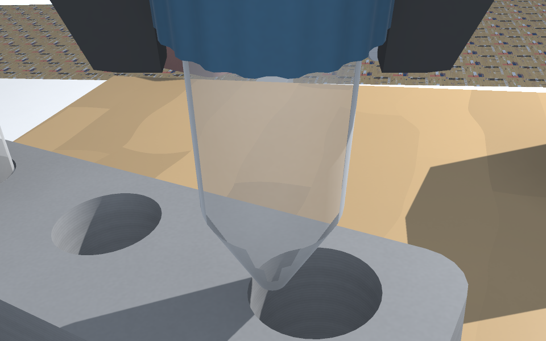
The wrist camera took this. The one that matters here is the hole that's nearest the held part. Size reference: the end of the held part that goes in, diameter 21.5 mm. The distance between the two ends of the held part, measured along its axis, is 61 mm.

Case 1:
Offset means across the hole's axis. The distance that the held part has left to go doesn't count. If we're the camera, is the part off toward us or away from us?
away from us

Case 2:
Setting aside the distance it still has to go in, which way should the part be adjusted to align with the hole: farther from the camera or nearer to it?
Nearer

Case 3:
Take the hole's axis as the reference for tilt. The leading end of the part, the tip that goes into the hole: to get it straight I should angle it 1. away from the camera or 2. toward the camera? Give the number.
2

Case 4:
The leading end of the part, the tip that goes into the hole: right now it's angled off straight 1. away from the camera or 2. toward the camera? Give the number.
1

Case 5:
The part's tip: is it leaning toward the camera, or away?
away

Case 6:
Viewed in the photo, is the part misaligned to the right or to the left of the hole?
Left

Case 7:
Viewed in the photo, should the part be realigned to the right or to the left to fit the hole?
Right

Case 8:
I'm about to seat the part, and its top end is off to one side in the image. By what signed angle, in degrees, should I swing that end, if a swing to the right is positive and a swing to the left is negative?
-4°

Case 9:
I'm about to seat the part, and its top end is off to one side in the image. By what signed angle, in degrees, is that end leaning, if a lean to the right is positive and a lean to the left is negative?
4°

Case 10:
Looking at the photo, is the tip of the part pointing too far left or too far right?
It's pointing too far left.
